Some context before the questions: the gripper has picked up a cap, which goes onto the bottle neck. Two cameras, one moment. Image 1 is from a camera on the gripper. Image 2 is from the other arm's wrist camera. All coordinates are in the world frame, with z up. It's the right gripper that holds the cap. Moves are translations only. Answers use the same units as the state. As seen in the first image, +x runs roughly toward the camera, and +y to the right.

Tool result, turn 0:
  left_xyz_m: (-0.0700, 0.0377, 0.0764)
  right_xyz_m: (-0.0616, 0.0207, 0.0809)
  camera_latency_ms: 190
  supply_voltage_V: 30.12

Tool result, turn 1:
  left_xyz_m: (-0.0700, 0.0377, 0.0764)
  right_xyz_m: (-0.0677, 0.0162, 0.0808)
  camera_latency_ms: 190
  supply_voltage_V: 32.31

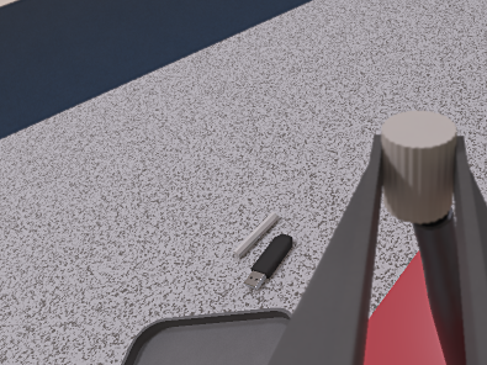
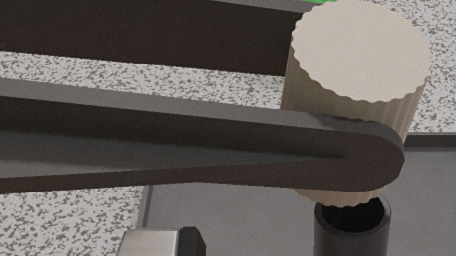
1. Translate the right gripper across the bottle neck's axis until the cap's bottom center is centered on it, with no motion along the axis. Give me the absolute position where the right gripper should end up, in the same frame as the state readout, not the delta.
(-0.0704, 0.0191, 0.0808)
